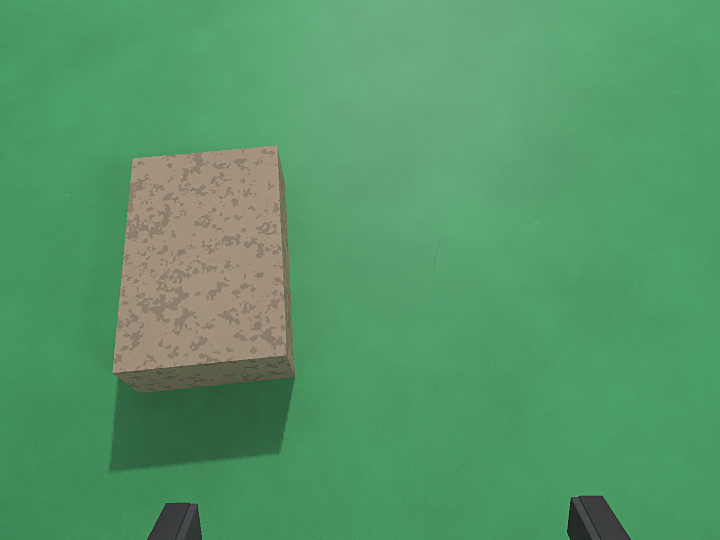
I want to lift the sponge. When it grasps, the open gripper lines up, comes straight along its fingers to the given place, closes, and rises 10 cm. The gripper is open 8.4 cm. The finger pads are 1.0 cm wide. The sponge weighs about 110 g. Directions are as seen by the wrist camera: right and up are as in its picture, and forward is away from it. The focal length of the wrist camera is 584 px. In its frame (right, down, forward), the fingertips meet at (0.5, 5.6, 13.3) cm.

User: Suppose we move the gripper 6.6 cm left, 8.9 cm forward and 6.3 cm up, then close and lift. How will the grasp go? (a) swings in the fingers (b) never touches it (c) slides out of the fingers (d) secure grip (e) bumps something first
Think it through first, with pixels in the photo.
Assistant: Open fingertips: (90, 256) and (311, 251)
Their height above the table: 2.3 cm
Way in: clear.
The fingers overlap it by 0.9 cm from their tips.
Width at the pads: 5.9 cm
Once gripped, the pads press on it about 5° from head-on.
Weight: about 110 g
Center of mass: (211, 263)
The pads can hold that.
Answer: d

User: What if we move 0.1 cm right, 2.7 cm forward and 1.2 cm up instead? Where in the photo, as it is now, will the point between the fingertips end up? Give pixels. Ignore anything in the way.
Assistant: (382, 432)
